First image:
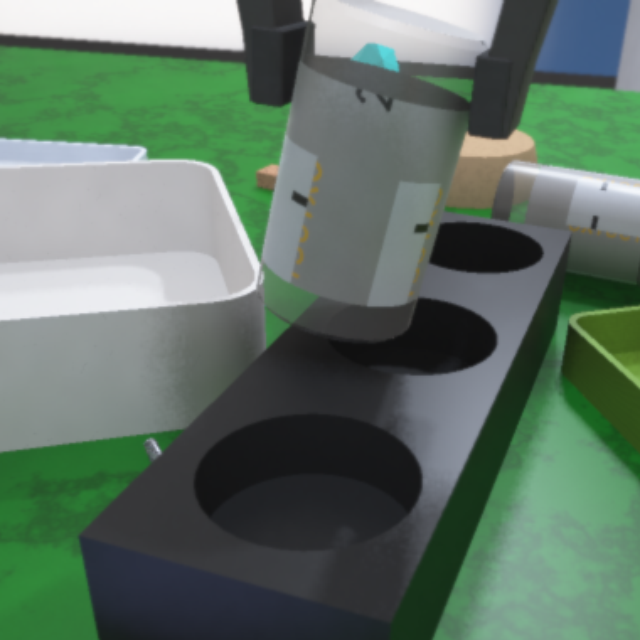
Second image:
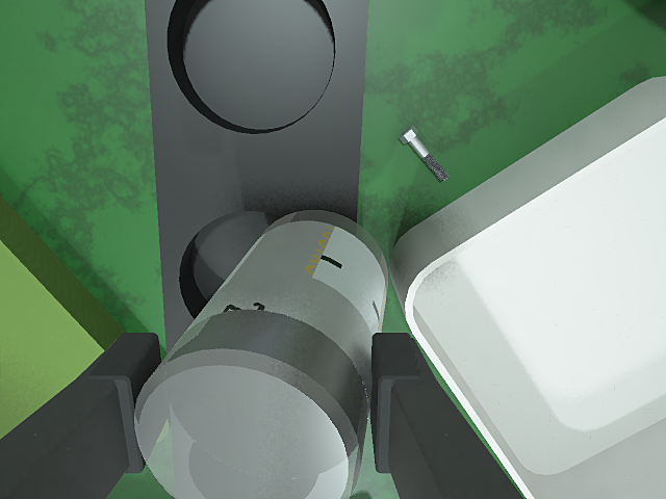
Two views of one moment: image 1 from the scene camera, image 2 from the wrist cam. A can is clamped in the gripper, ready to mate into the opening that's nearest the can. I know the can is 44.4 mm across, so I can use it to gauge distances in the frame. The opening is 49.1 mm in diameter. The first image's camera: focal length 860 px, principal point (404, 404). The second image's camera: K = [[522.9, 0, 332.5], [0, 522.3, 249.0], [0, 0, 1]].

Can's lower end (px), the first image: (332, 308)
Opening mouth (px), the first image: (412, 332)
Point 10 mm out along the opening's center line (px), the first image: (414, 300)
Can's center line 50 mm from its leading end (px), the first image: (375, 132)
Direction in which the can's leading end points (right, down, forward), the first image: [-0.26, 0.85, 0.47]
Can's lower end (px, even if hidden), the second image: (319, 273)
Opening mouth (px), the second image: (253, 282)
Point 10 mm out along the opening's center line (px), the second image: (249, 293)
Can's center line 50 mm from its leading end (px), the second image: (279, 365)
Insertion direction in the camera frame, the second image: [-0.02, -0.30, 0.95]
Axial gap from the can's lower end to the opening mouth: 5.9 mm
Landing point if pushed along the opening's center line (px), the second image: (319, 267)
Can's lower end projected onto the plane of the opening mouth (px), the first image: (332, 327)

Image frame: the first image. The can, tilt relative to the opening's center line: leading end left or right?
Left

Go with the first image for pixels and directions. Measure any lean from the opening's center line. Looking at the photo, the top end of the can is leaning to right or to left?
right

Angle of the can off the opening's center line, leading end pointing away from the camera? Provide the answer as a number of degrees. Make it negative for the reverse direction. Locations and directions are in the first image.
-3

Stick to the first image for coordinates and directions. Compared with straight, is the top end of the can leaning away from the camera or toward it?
Away

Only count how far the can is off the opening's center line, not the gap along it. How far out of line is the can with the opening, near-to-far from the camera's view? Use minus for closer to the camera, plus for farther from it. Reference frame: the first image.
+1.3 mm

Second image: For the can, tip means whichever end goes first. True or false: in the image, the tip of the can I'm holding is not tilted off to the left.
True

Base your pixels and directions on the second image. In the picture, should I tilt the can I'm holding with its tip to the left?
Yes
